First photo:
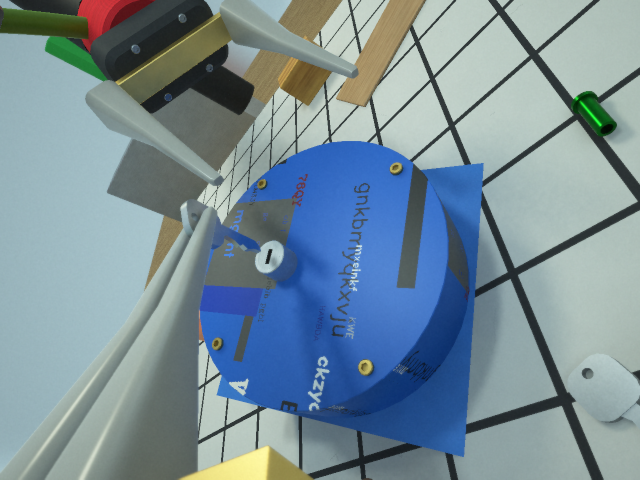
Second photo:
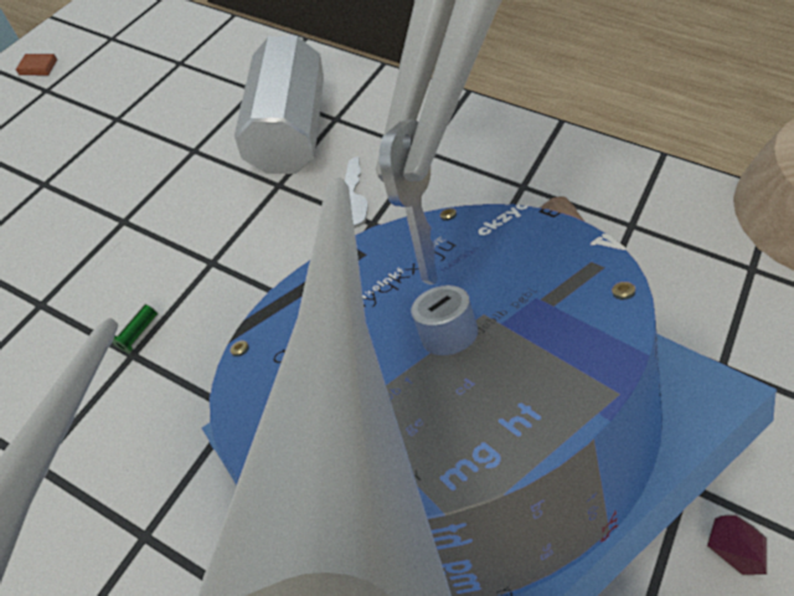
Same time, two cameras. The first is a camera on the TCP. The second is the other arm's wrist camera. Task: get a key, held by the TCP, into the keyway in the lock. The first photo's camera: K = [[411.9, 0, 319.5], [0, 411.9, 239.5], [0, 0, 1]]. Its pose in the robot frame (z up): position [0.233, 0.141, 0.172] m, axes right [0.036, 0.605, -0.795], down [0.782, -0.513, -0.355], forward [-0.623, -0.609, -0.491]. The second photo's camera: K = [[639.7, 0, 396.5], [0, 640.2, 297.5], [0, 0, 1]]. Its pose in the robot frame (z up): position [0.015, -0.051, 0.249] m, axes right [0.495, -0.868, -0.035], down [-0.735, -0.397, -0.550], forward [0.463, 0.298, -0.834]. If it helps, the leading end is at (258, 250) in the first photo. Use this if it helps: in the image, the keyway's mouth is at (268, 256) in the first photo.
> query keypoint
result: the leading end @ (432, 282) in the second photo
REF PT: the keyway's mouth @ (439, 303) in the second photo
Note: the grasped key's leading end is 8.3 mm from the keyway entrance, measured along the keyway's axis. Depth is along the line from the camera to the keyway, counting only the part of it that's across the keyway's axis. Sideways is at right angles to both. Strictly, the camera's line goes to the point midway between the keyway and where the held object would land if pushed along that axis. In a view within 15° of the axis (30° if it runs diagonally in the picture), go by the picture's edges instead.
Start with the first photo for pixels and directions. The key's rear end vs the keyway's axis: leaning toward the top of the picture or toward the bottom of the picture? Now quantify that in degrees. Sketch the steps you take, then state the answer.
Leading end at (258, 250)
30 mm back along its center line: (215, 230)
If it were straight, that would be at (216, 224)
The difference has a component of 5.7 px toward the bottom of the picture
At about 2.34 px/mm, that's 5.7 / 2.34 = 2.4 mm
Its rear end leans asin(2.4 / 30) = 5° that way, so its leading end points toward the top of the picture
Answer: 5° down

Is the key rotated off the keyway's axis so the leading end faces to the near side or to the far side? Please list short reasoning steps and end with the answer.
If it were straight, the key would be seen about 45° from end-on
It's seen about 43° from end-on
Its rear end leans 45 - 43 = 2° to the near side, so its leading end points to the far side
Answer: Far side

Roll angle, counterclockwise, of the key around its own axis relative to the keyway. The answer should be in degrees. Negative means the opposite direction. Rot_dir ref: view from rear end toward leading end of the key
29
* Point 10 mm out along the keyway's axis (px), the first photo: (256, 249)
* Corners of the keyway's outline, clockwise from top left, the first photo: (268, 249), (272, 249), (268, 264), (265, 263)
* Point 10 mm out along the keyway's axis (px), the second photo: (431, 277)
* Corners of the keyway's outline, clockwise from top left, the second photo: (426, 309), (447, 295), (452, 298), (431, 312)
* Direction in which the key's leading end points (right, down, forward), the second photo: [0.21, 0.81, 0.54]
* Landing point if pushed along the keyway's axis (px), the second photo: (439, 303)
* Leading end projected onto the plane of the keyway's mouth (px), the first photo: (268, 256)
